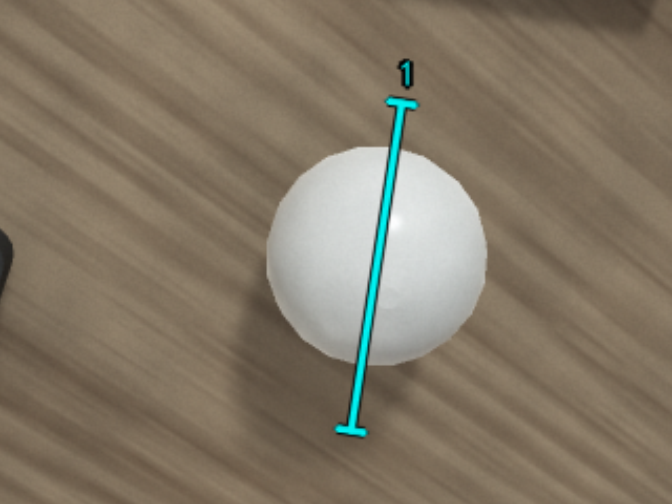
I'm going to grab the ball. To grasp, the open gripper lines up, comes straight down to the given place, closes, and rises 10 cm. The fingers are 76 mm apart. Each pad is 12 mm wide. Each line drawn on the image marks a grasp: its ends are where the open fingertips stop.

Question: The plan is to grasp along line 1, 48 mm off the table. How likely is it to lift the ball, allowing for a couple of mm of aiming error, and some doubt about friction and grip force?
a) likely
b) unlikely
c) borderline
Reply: b
